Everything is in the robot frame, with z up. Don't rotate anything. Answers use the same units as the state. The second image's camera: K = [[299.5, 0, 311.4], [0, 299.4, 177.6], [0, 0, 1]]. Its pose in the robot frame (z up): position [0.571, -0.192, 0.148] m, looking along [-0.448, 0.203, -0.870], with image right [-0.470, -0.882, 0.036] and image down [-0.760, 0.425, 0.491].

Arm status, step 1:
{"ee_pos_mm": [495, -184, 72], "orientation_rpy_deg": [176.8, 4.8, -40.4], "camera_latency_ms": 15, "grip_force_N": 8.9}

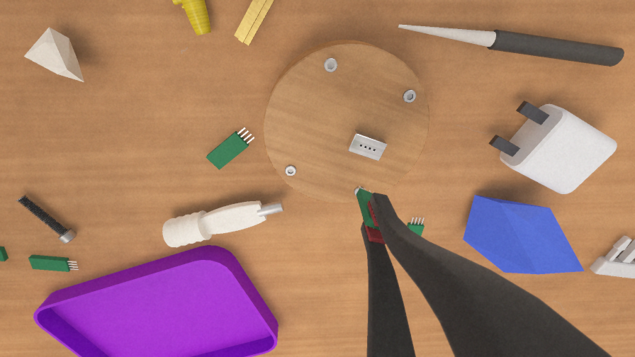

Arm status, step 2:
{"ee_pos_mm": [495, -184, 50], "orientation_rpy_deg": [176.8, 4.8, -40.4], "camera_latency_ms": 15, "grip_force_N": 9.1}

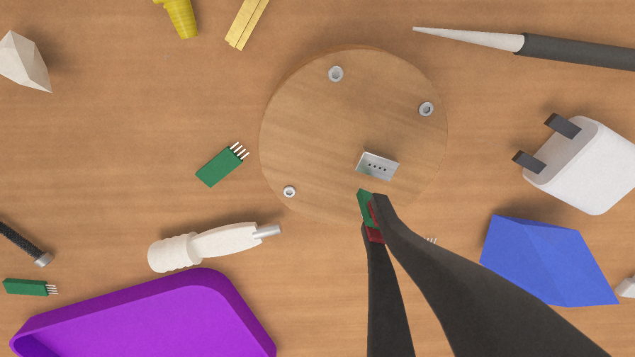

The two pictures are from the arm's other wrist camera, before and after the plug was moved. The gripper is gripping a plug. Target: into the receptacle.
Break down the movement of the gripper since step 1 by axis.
[0, 0, -22]
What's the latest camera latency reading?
15 ms
